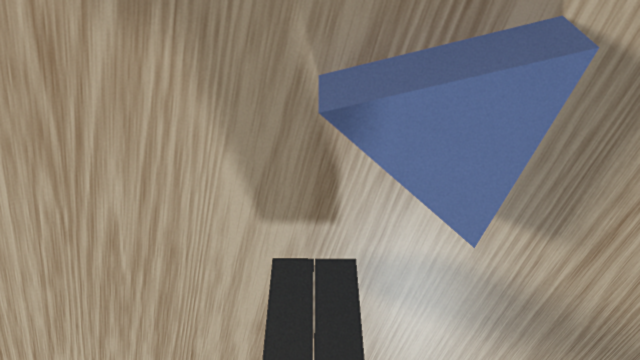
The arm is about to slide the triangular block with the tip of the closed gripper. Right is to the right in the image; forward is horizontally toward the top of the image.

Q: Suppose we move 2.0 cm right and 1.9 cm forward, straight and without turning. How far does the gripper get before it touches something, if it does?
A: About 2.0 cm
